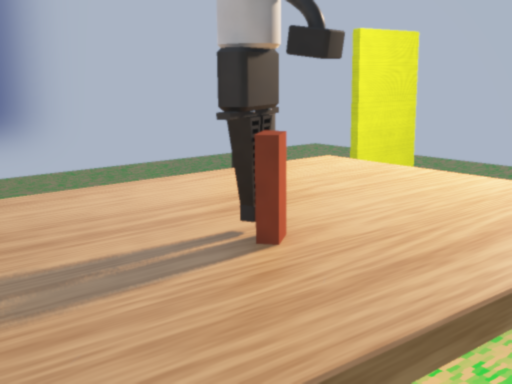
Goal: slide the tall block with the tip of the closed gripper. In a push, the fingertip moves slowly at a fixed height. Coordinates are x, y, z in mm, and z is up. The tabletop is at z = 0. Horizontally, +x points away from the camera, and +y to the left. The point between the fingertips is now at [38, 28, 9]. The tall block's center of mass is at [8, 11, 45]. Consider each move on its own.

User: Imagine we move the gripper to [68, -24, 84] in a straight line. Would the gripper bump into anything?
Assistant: Yes

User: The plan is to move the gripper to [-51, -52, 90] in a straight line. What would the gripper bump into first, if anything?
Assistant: The tall block

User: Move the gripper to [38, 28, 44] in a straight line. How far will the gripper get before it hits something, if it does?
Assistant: All the way

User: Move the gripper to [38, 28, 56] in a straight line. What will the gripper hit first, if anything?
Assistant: Nothing

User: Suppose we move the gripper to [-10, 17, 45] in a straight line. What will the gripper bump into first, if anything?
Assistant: The tall block
